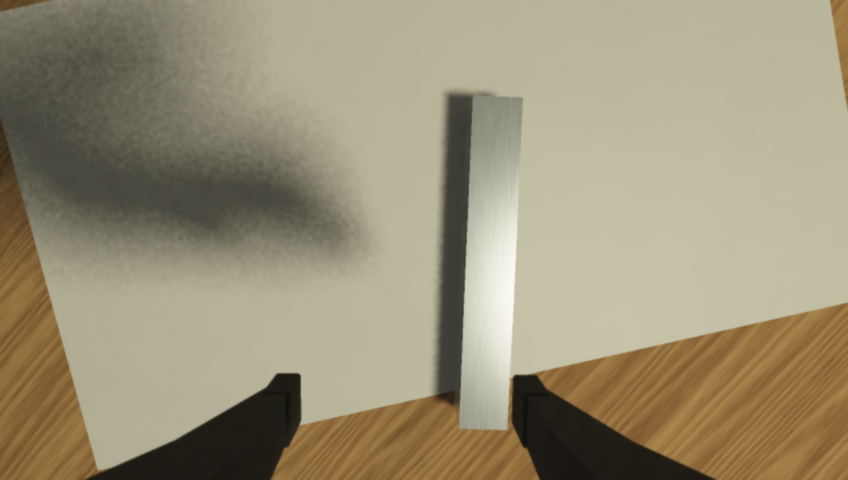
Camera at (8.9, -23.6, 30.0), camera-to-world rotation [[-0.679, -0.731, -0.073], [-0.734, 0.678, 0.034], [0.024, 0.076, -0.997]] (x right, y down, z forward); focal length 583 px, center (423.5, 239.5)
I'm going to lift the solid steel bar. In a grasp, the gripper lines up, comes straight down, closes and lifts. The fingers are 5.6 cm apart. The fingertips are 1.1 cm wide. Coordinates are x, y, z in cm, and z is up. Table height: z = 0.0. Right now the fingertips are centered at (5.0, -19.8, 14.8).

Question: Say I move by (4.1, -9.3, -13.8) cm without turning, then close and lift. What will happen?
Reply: It swings in the fingers, since they grip too far from its center of mass.

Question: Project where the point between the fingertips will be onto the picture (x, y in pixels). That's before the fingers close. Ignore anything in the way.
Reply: (490, 114)

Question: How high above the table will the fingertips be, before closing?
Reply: 1.0 cm

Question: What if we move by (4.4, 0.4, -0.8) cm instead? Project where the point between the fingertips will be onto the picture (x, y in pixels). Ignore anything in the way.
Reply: (287, 284)
